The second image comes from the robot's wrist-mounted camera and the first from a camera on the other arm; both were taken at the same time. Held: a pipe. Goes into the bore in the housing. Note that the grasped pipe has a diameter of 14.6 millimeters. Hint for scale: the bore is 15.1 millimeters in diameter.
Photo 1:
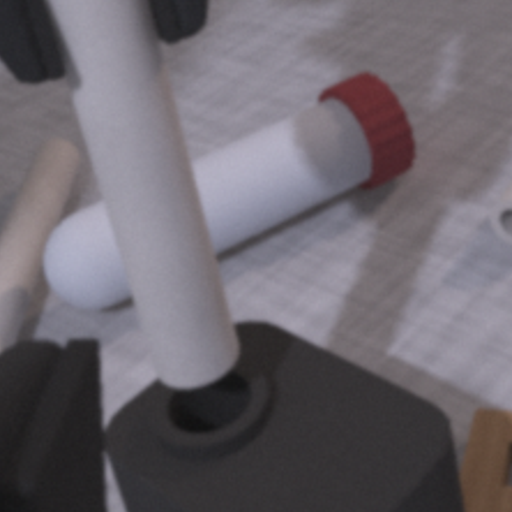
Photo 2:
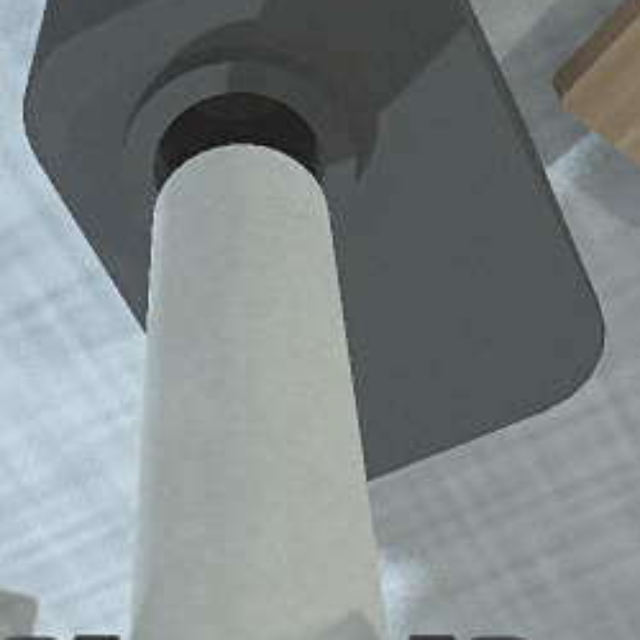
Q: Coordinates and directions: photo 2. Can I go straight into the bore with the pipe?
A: Yes. It's lined up and straight, so guide it straight in.
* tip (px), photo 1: (197, 357)
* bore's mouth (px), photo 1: (209, 400)
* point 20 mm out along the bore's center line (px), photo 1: (183, 309)
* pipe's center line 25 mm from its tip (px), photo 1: (163, 236)
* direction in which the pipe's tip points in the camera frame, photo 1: [0.17, 0.89, 0.42]
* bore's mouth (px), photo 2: (238, 170)
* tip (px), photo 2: (241, 223)
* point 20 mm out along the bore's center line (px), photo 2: (243, 286)
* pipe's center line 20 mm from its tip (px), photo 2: (246, 355)
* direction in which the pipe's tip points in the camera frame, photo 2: [0.00, -0.47, 0.88]
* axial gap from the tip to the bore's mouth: 9.8 mm
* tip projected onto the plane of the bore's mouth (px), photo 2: (238, 170)
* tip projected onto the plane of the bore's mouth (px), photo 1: (209, 400)
